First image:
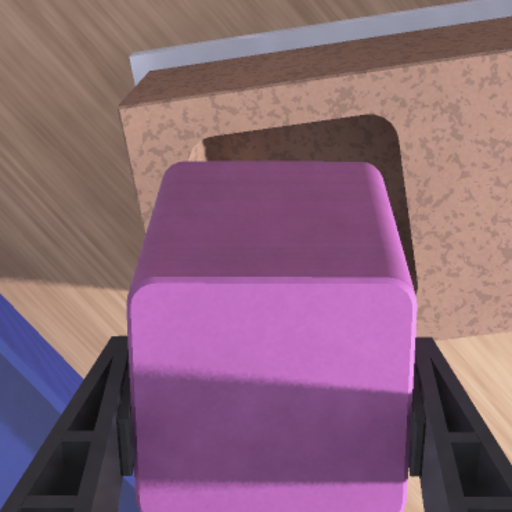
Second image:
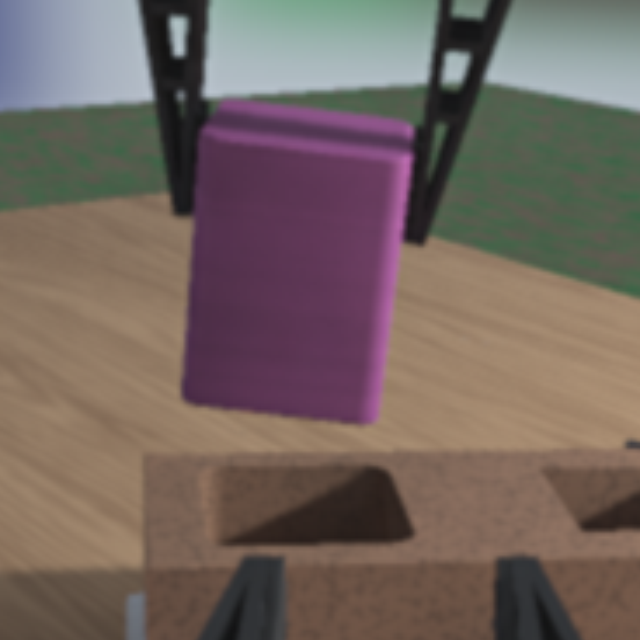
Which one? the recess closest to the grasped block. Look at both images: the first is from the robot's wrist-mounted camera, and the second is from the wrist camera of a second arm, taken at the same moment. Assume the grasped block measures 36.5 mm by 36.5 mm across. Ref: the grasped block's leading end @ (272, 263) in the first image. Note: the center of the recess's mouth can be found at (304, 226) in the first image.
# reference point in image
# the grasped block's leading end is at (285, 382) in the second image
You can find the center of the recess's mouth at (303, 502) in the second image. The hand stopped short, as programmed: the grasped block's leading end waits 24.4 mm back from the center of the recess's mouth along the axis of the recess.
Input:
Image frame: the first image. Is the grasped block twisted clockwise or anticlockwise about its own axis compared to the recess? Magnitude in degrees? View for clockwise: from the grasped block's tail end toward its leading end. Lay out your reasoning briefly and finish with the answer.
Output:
Across its leading end, its midline runs from (168, 262) to (376, 263)
Matched to the recess, that would run from (170, 278) to (375, 247)
So it's rolled about 10° clockwise
Answer: clockwise, 10 degrees
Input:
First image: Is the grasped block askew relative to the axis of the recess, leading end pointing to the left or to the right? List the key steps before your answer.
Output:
Leading end at (272, 263)
30 mm back along its center line: (271, 341)
If it were straight, that would be at (257, 335)
The difference has a component of 15.5 px to the right
At about 6.88 px/mm, that's 15.5 / 6.88 = 2.3 mm
Its tail end leans asin(2.3 / 30) = 4° that way, so its leading end points to the left
Answer: left
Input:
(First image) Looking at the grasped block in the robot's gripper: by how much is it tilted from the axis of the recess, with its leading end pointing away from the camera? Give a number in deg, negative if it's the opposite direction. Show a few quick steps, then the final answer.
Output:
If it were straight, the grasped block would be seen about 21° from end-on
It's seen about 22° from end-on
Its tail end leans 22 - 21 = 1° further from the camera, so its leading end points nearer to the camera
Answer: -1
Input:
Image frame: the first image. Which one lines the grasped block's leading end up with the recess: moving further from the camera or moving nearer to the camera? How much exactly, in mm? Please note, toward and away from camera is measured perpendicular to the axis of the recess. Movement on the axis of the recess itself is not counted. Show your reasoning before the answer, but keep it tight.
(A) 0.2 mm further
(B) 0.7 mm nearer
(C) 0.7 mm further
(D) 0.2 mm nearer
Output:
The first image: leading end at (272, 263), recess at (304, 226)
The second image: leading end at (285, 382), recess at (303, 502)
Let g be the gap along the axis, d the offset away from the first image's camera, and s the offset to the right in the first image
s ≈ -4.5 mm
In the first image it looks 7.0 mm out along the axis: 0.32 g + 0.95 d + 0.03 s = 7.0
In the second image it looks 23.1 mm out along the axis: 0.92 g - 0.39 d - 0.08 s = 23.1
Solving: g = 24.4 mm, d = -0.7 mm
Answer: C
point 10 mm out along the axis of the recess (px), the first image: (301, 243)
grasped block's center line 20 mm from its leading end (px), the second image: (295, 283)
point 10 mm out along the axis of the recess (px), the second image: (305, 455)
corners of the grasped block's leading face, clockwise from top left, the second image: (205, 342), (378, 362), (374, 427), (181, 404)
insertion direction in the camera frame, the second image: [-0.05, 0.94, 0.35]
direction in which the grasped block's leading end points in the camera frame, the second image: [-0.12, 0.92, 0.38]
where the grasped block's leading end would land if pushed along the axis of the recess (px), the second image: (282, 498)
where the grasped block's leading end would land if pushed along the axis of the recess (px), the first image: (281, 218)
